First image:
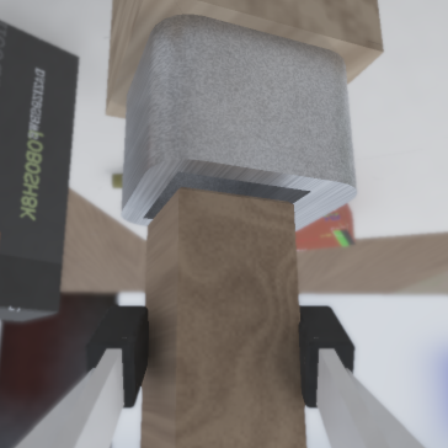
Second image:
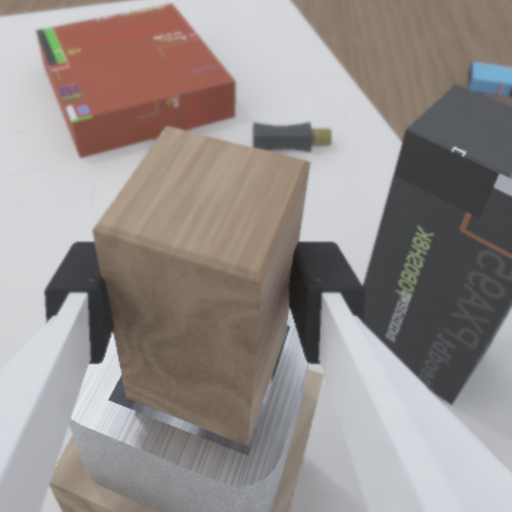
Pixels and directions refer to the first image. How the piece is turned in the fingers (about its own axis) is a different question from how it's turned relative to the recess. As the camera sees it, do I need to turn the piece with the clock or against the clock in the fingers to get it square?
against

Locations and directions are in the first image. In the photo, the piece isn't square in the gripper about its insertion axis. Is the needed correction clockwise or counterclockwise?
Counterclockwise

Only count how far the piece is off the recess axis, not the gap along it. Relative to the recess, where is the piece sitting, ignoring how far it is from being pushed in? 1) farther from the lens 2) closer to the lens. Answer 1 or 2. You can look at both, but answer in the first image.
2

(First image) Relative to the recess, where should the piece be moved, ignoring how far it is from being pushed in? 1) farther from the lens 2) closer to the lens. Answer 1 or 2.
1

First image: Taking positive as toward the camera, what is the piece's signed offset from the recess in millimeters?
+3 mm

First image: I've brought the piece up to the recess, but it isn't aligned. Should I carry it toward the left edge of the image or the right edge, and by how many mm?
The right edge, 1 mm

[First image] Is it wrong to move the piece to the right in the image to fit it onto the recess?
No
